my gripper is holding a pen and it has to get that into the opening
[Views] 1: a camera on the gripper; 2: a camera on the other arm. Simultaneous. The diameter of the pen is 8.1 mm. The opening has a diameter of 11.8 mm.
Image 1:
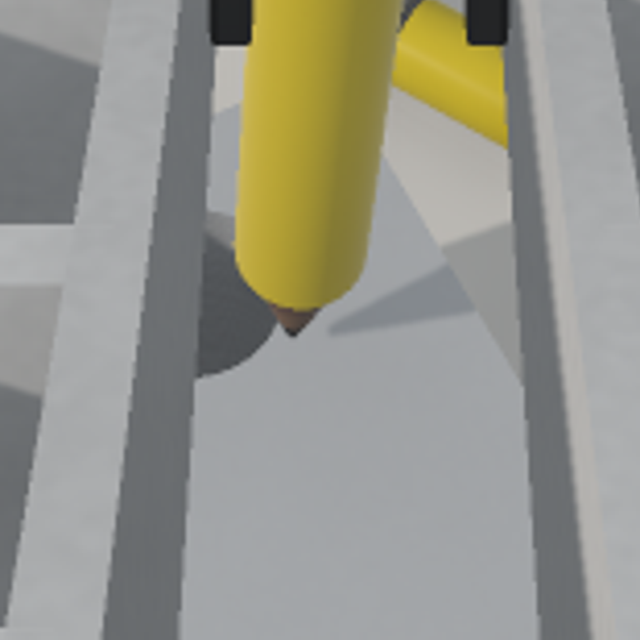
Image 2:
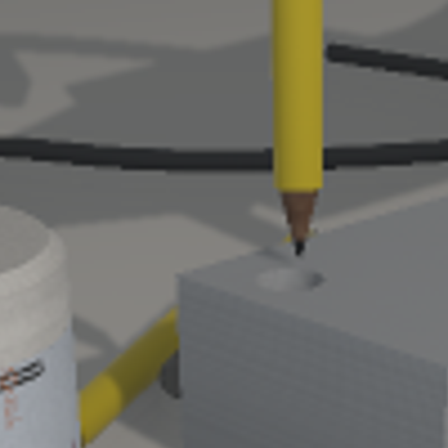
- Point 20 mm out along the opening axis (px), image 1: (178, 130)
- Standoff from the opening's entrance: 2 mm

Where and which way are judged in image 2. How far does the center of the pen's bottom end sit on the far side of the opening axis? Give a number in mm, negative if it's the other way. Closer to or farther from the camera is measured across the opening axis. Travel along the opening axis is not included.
7

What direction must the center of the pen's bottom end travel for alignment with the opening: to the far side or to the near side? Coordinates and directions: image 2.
Near side
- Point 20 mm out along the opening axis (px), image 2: (288, 153)
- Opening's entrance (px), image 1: (195, 291)
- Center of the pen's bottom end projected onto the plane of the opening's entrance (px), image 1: (293, 344)

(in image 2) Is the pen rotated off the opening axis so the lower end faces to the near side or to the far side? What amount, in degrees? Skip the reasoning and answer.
Near side, 3.7°

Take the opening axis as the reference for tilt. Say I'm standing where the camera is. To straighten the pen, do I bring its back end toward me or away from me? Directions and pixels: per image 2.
Toward
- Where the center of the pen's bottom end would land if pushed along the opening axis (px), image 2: (299, 266)
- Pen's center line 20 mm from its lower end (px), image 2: (298, 129)
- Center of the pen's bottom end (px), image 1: (292, 332)
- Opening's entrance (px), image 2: (288, 280)
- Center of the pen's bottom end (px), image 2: (299, 256)

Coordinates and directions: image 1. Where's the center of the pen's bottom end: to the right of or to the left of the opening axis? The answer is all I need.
Right
